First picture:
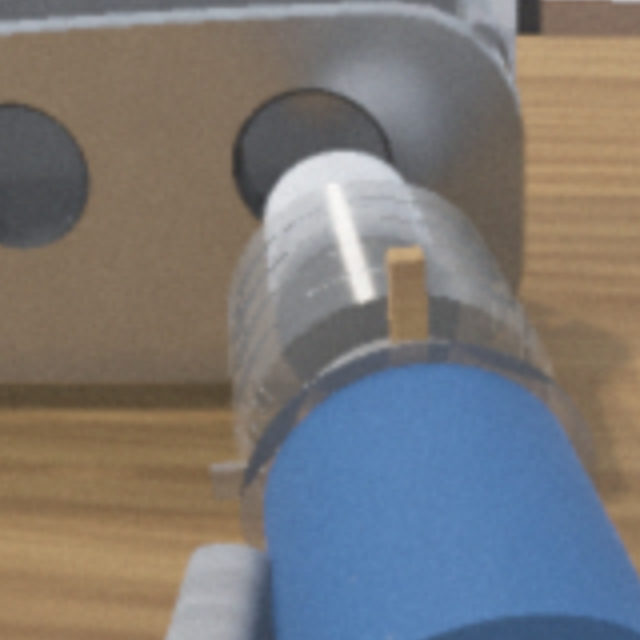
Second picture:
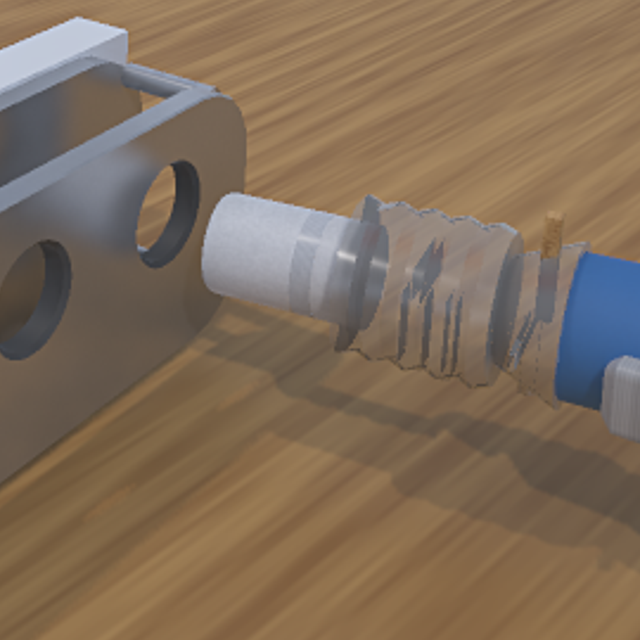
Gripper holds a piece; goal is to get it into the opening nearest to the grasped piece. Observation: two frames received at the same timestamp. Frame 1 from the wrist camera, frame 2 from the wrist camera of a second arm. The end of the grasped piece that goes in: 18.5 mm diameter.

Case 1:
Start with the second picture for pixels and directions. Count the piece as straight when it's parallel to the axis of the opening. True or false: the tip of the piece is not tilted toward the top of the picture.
True

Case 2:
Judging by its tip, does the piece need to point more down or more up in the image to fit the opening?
up

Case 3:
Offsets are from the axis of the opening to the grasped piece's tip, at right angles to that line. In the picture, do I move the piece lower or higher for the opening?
Move it higher in the picture.

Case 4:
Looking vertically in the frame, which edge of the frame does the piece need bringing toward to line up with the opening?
The top edge

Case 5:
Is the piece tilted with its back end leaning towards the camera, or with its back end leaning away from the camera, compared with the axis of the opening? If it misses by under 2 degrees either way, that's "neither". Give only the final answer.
away

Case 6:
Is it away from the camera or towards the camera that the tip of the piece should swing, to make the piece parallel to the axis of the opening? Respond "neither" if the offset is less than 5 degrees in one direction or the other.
away

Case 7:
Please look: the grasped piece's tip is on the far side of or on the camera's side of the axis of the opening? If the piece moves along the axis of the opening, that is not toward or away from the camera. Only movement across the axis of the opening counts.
far side

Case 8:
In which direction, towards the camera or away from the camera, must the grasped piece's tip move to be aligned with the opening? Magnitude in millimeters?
5.5 mm towards
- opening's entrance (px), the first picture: (312, 166)
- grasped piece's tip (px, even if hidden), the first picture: (339, 222)
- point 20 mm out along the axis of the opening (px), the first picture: (297, 227)
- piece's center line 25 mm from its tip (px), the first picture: (365, 308)
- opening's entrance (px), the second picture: (169, 214)
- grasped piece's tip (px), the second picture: (221, 241)
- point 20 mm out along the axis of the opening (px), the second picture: (264, 248)
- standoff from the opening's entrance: 8.9 mm
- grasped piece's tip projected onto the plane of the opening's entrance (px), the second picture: (180, 226)
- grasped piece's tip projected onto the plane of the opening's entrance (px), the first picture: (344, 195)

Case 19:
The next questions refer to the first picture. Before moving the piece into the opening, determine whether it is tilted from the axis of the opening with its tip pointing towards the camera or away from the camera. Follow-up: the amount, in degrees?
4 degrees away

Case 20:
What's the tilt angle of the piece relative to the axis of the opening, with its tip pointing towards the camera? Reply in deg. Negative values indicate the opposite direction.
-4
